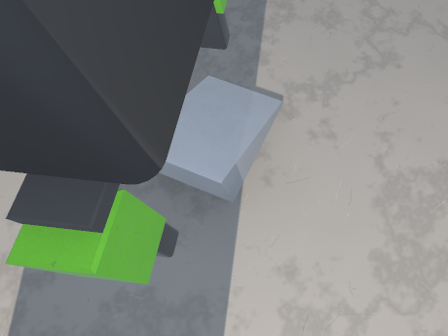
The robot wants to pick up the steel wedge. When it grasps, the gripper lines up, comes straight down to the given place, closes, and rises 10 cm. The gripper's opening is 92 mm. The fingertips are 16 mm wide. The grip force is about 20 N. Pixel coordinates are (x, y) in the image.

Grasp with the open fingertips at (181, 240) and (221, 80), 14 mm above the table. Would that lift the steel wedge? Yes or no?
No
